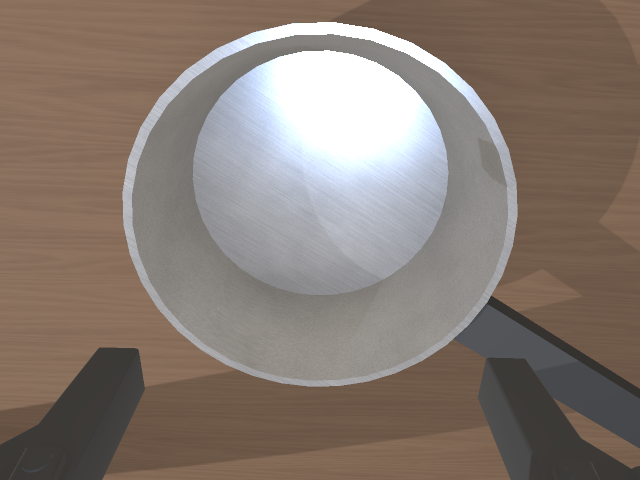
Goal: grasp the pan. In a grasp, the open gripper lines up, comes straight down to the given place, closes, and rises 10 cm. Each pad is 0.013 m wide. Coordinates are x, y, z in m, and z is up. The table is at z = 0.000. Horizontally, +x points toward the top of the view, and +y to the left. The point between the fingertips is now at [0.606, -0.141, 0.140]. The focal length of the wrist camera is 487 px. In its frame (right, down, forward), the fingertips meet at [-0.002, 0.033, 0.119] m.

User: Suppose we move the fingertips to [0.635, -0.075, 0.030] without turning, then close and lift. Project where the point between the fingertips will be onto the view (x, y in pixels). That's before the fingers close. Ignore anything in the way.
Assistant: [160, 146]

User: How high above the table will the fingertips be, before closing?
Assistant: 0.030 m

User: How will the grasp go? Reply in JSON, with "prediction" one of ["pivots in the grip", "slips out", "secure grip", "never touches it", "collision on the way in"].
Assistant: {"prediction": "pivots in the grip"}
